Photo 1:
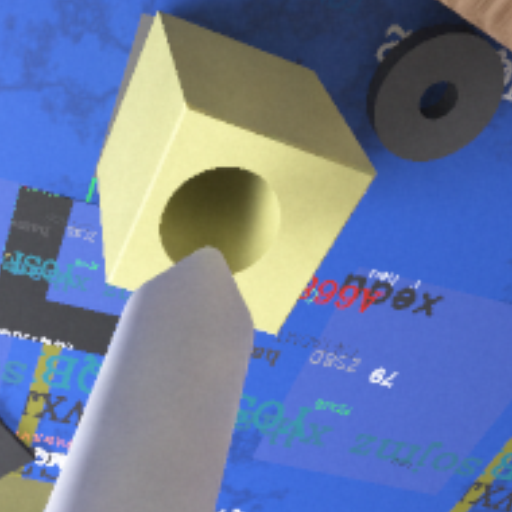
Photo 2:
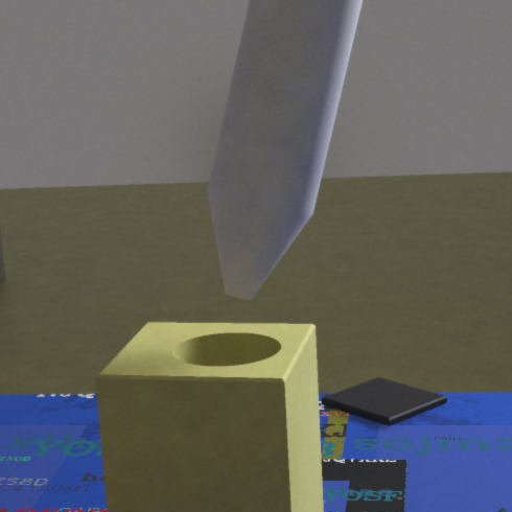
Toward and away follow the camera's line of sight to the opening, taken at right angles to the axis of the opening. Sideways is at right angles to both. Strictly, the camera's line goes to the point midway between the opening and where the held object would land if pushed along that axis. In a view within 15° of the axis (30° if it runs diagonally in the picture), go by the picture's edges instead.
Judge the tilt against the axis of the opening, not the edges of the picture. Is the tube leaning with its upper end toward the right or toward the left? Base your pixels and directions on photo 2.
Its upper end is leaning toward the right.
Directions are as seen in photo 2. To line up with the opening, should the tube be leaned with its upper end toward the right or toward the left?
Its upper end should be leaned toward the left.
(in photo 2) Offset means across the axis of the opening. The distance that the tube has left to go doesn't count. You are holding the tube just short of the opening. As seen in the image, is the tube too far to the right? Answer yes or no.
Yes
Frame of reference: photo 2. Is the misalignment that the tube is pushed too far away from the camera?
Yes
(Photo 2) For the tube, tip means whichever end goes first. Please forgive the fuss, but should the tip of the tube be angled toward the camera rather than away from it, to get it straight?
No
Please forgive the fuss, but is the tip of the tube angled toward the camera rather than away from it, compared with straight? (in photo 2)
Yes
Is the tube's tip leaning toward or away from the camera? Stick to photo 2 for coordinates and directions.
It's leaning toward the camera.
